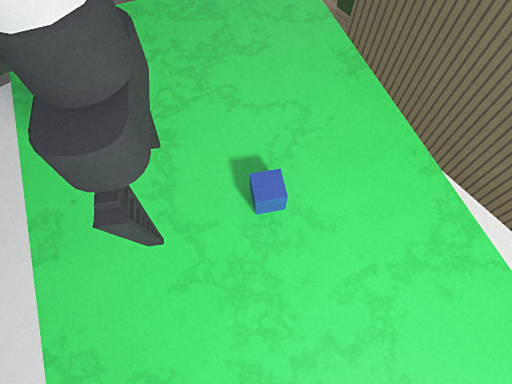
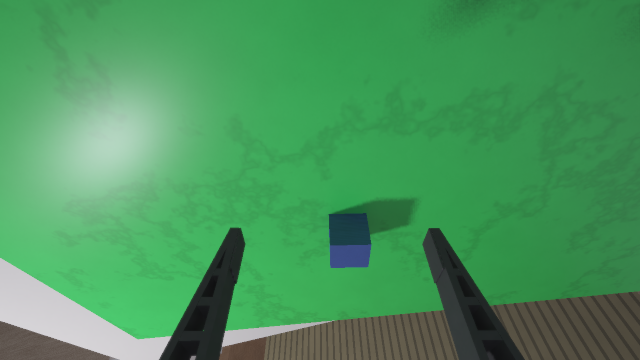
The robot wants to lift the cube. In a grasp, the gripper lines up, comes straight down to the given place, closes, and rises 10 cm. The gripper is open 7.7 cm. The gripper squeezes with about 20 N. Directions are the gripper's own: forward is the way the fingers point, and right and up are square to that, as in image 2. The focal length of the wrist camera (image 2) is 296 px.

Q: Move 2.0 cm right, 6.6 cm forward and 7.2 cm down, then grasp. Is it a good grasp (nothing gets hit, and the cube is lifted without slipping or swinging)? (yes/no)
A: no

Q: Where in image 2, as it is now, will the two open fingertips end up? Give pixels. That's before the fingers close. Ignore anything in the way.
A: (302, 223) and (405, 223)

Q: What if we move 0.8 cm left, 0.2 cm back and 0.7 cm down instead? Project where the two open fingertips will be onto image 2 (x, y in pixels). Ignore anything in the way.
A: (226, 249) and (403, 249)

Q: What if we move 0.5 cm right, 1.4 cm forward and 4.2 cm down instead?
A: (270, 262) and (409, 262)

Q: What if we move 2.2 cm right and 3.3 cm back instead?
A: (289, 315) and (514, 314)

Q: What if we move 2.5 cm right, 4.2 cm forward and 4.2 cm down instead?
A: (307, 222) and (430, 222)
